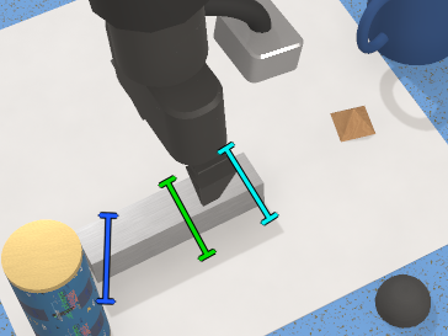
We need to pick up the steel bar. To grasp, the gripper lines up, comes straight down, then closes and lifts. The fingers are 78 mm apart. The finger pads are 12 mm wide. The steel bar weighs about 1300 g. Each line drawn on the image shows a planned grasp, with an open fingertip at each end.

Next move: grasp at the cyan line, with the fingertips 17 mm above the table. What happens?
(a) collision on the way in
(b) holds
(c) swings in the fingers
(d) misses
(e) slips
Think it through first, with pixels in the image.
Open fingertips: (225, 148) and (269, 218)
Way in: clear.
The fingers overlap it by 15 mm from their tips.
Width at the pads: 34 mm
Once gripped, the pads press on it head-on.
Weight: about 1300 g
Center of mass: (172, 216), 68 mm horizontally from the middle of where it's gripped
That's more twist than the pads can resist.
Answer: c
